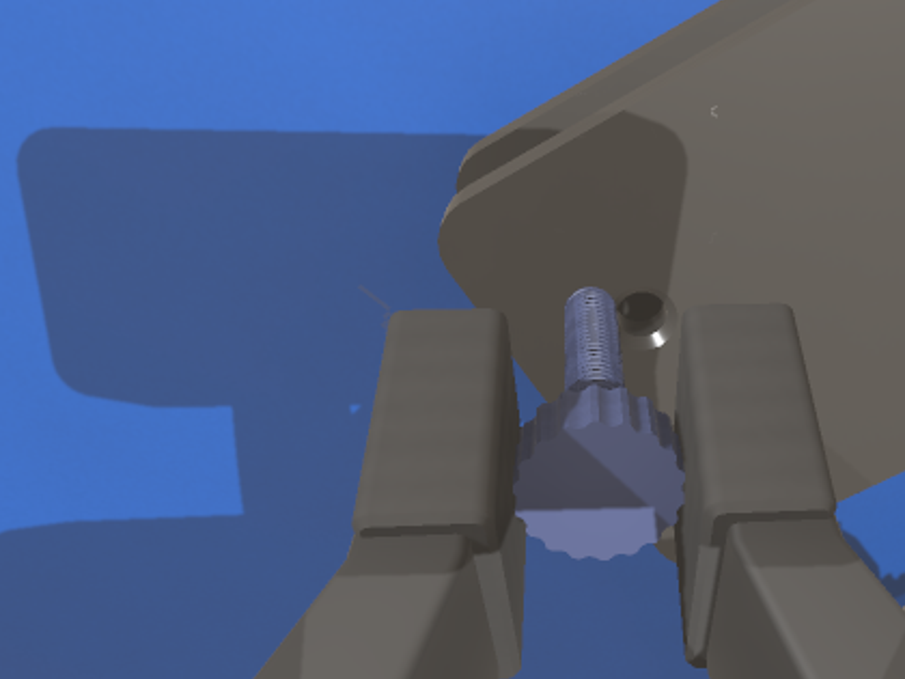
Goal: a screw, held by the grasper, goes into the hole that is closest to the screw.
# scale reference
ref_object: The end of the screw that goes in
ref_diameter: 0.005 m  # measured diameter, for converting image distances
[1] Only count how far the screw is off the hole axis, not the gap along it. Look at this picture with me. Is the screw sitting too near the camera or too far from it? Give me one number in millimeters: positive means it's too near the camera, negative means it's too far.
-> +7 mm
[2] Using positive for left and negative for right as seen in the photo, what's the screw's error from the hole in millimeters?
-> +5 mm
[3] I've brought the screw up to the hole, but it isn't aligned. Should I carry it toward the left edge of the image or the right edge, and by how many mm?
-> The right edge, 5 mm
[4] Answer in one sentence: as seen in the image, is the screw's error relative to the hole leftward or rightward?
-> Its error is leftward.
